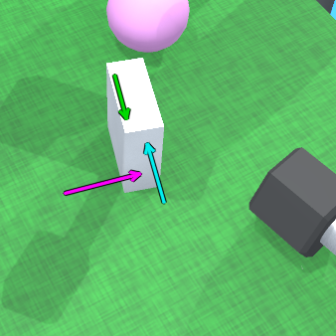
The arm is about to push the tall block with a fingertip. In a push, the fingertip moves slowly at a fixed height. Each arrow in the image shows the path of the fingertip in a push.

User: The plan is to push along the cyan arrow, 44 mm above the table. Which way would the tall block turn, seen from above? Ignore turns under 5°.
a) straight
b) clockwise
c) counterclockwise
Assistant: a
